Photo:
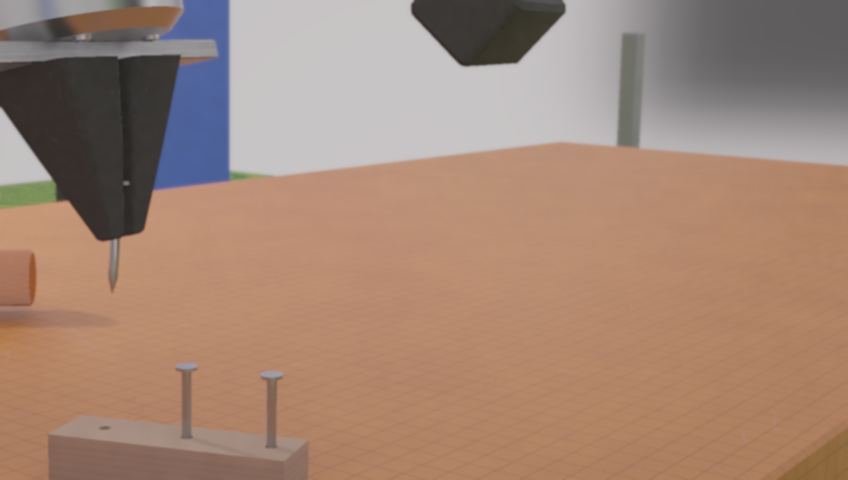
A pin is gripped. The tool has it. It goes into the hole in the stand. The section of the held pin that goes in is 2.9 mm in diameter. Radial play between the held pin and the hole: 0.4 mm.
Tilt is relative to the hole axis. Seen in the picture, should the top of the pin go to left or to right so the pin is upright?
left
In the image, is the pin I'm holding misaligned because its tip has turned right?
No
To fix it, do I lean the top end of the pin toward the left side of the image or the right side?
Left side
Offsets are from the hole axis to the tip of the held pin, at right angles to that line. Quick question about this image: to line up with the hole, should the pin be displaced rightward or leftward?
It should be displaced leftward.
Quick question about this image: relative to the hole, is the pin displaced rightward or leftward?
It's displaced rightward.
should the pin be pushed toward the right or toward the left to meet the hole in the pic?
toward the left
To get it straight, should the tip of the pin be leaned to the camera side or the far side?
Lean it 7° to the far side.
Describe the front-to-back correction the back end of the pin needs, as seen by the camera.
Leaning toward the camera
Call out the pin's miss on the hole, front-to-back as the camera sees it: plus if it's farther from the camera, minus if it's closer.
-5 mm
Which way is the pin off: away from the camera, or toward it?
toward
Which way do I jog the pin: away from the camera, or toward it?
away
